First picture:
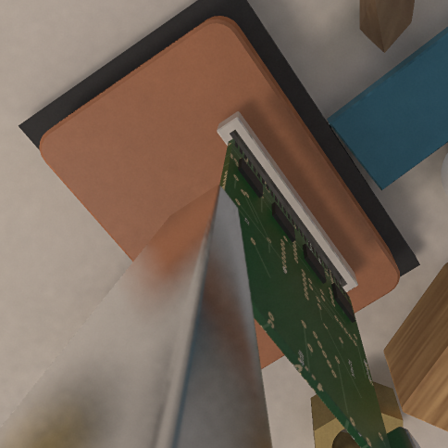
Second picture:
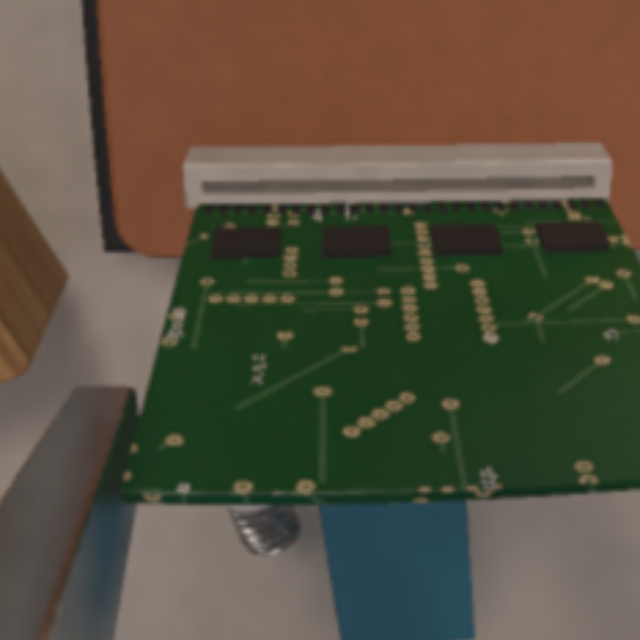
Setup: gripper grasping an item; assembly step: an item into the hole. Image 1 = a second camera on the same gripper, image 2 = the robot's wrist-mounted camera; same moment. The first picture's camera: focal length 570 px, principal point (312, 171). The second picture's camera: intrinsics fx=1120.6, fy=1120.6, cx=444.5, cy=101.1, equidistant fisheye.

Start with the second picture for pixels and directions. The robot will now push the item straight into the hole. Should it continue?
Yes. It's lined up and straight, so push it straight in.
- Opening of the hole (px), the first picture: (291, 213)
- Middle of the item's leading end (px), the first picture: (292, 223)
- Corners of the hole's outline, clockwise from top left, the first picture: (230, 134), (236, 130), (346, 282), (341, 286)
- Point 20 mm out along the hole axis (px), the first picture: (295, 244)
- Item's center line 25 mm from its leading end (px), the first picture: (298, 268)
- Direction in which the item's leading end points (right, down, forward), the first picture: [-0.08, -0.33, 0.94]
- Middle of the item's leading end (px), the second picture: (403, 206)
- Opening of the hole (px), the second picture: (399, 185)
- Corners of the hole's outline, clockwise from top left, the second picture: (203, 180), (592, 175), (591, 188), (204, 193)
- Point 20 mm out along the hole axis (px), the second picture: (407, 246)
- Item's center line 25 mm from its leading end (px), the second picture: (414, 292)
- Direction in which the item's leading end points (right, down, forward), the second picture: [-0.09, -0.32, 0.94]
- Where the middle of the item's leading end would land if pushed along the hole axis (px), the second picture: (400, 185)
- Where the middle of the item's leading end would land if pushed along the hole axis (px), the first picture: (291, 212)
